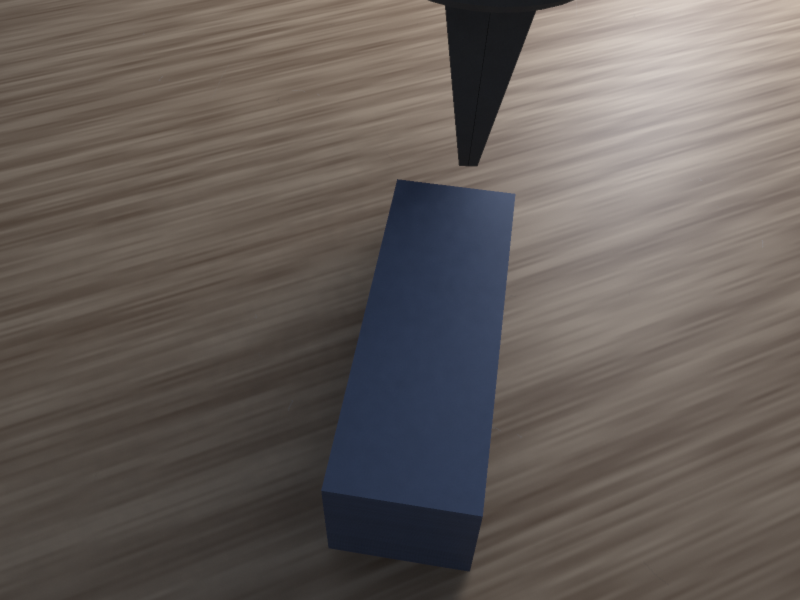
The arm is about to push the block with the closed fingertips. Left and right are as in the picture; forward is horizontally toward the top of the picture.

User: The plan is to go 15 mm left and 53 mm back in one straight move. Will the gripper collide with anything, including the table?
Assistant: Yes
